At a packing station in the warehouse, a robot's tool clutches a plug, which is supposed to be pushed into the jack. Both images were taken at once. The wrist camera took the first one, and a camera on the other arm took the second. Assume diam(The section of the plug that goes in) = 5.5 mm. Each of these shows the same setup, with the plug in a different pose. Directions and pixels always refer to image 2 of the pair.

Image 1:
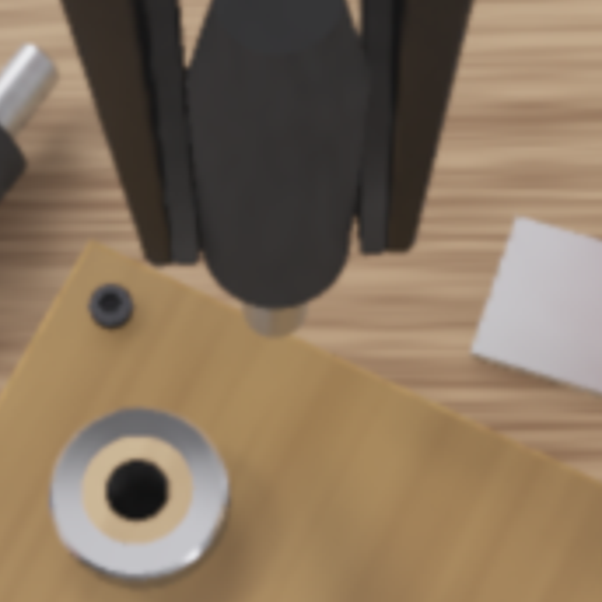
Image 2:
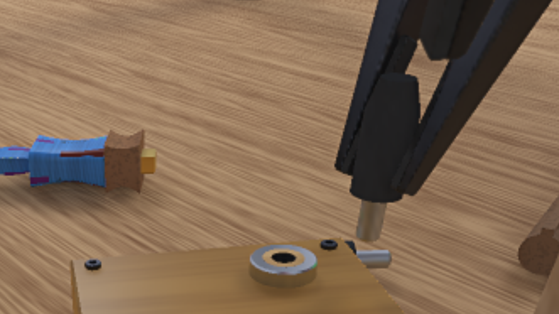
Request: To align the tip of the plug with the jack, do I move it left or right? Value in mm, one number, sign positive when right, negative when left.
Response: -18.1

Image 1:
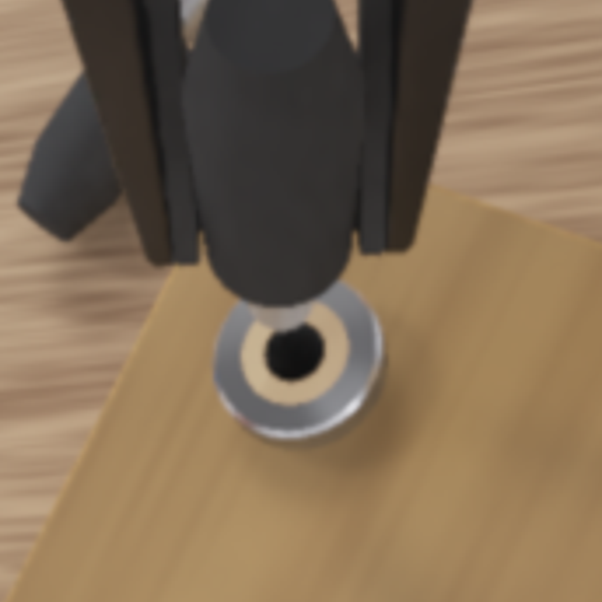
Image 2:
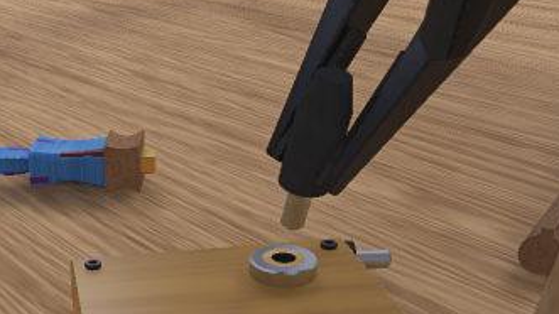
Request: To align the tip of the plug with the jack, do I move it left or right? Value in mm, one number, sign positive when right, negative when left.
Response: -1.1

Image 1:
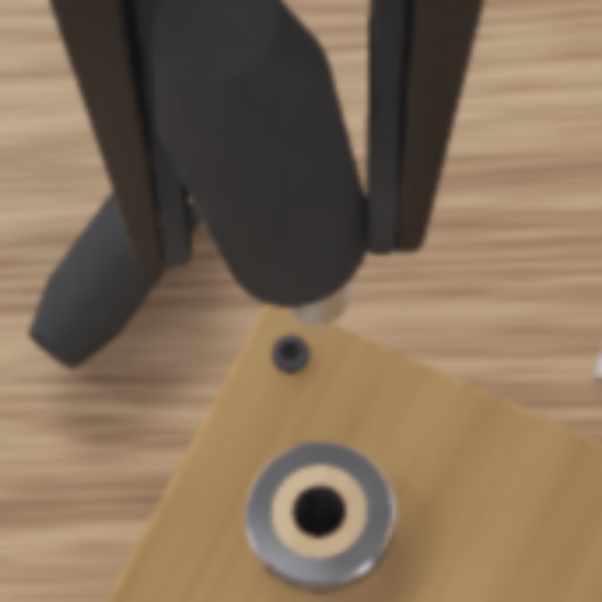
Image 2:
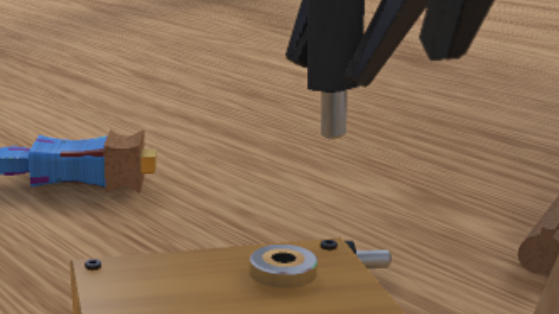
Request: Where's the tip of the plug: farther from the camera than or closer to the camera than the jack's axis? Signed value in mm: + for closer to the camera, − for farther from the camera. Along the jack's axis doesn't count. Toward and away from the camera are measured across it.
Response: -6.3
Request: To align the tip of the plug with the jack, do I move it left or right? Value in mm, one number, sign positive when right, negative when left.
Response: -8.3
